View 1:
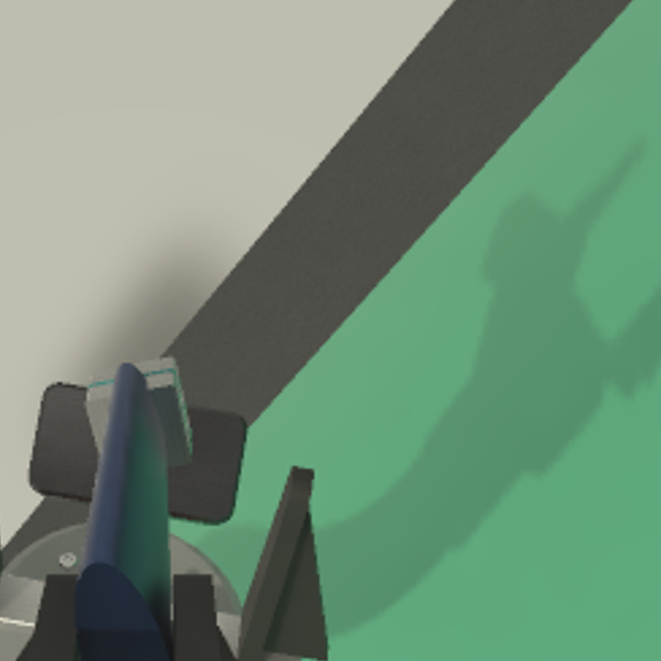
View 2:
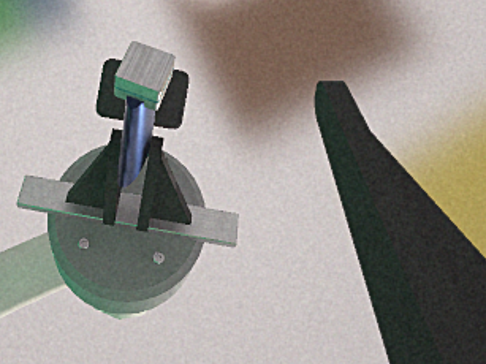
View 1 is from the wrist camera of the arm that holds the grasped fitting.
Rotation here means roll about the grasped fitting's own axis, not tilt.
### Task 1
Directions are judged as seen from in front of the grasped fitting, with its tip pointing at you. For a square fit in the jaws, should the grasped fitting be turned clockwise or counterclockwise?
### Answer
counterclockwise
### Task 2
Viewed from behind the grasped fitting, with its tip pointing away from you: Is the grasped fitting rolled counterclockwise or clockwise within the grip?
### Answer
counterclockwise
